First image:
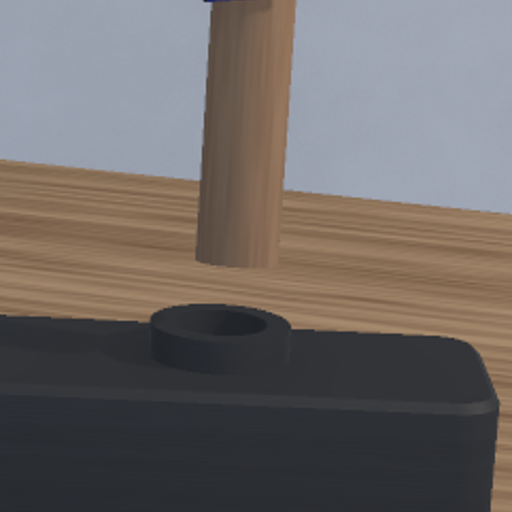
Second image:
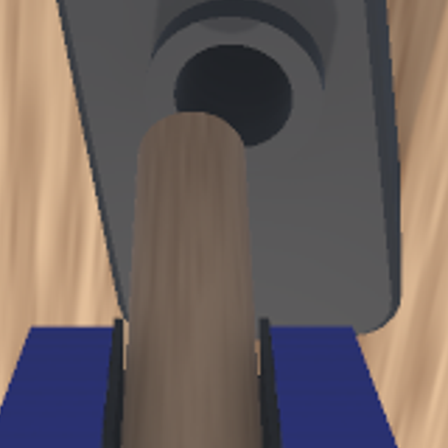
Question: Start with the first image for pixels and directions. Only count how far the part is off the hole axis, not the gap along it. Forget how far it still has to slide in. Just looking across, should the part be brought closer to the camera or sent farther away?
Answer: farther away
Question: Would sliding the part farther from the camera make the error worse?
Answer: No
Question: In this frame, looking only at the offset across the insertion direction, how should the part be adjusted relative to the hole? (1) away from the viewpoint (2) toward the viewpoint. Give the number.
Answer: 1
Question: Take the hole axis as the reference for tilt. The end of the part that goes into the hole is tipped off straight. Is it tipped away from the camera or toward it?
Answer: toward
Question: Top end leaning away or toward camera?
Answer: away
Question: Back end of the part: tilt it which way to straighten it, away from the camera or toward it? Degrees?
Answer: Toward the camera, 6°
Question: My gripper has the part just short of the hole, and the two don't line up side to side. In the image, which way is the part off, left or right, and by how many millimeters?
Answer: Right, 1.5 mm
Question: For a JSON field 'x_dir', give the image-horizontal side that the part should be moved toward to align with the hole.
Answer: left
